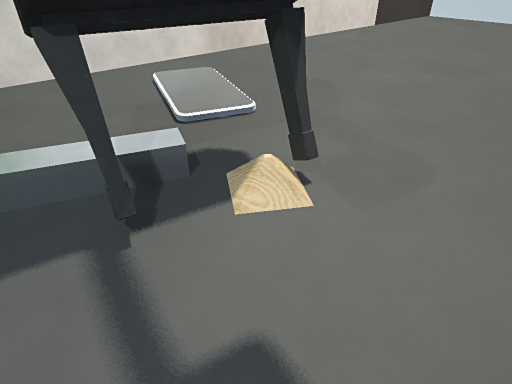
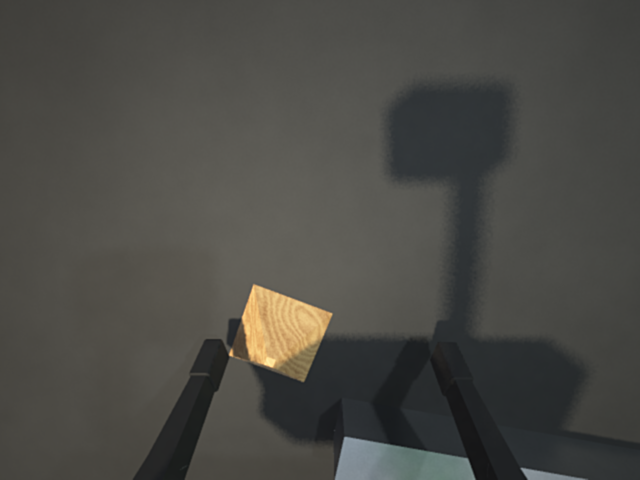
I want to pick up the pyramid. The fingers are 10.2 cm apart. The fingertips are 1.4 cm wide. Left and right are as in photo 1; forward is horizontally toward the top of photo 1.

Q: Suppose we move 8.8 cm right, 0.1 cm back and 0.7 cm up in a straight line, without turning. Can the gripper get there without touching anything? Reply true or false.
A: true
